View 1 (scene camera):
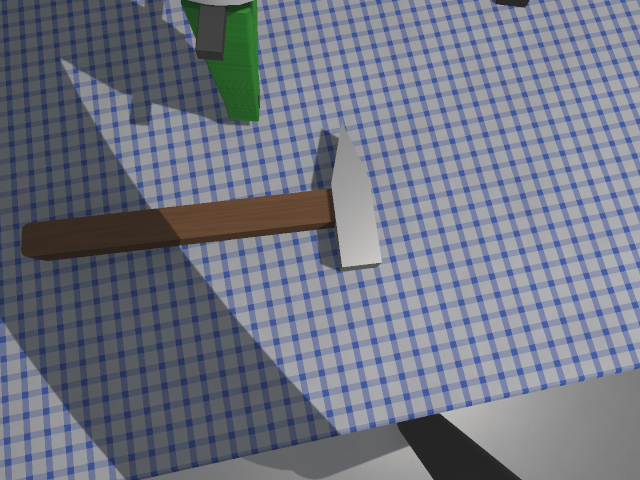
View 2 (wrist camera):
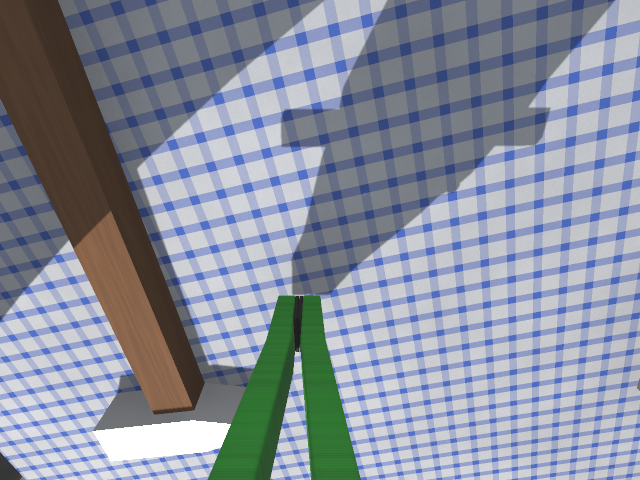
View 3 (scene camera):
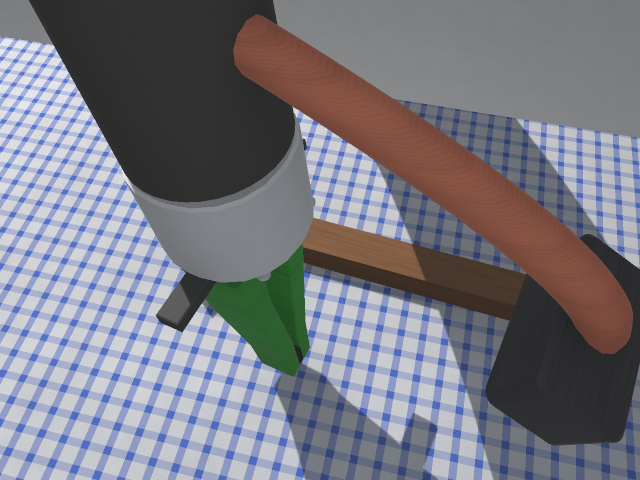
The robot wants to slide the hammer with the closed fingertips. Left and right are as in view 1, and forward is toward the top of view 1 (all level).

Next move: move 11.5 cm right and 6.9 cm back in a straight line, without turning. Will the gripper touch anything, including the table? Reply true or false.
true
